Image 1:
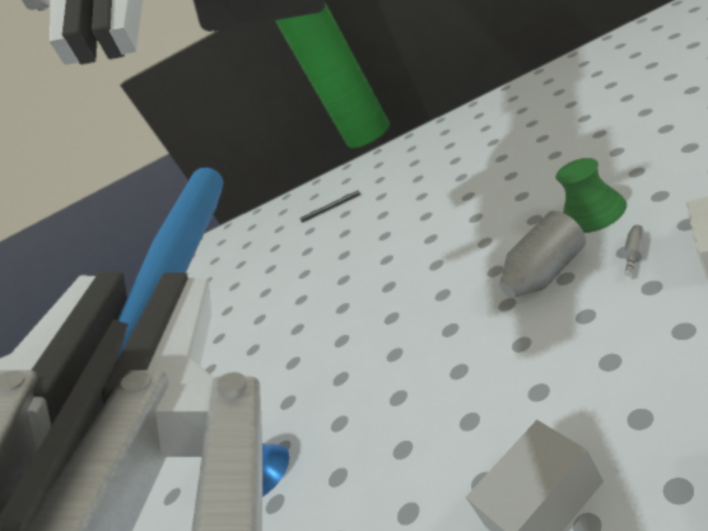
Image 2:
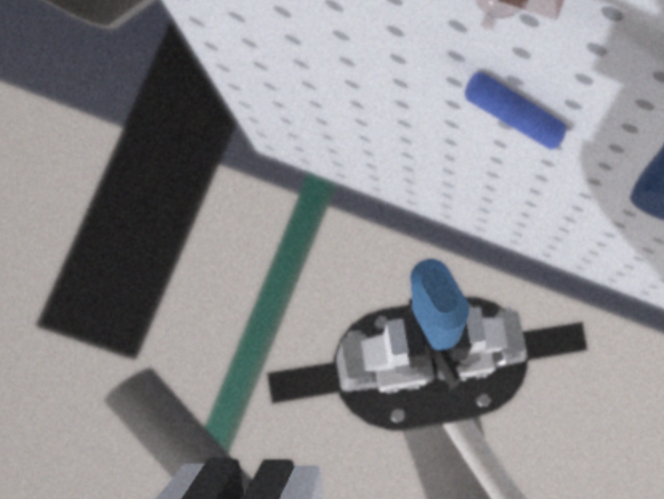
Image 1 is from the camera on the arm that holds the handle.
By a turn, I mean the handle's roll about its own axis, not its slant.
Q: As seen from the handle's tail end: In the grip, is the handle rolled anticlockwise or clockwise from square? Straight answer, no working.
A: Clockwise
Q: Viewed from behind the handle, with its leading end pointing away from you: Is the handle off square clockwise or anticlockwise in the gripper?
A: Clockwise
